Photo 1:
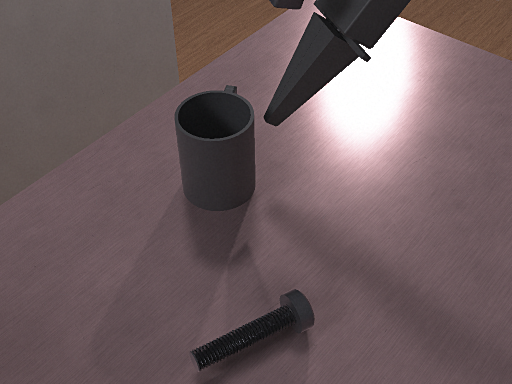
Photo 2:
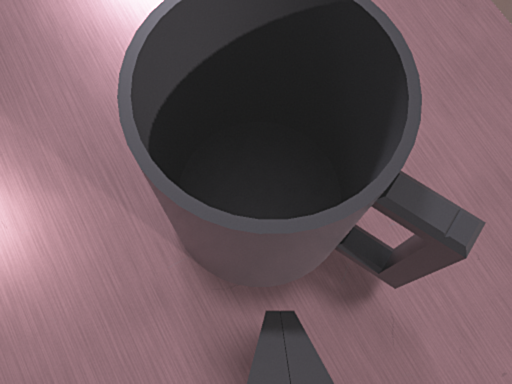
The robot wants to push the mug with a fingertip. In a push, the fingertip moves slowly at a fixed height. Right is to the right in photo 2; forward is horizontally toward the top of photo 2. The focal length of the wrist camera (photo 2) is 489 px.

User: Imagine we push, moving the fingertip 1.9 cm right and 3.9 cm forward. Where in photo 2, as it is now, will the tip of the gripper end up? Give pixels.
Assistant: (338, 202)

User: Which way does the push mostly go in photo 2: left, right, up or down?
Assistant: up

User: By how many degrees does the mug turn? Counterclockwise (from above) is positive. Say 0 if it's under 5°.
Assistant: 19
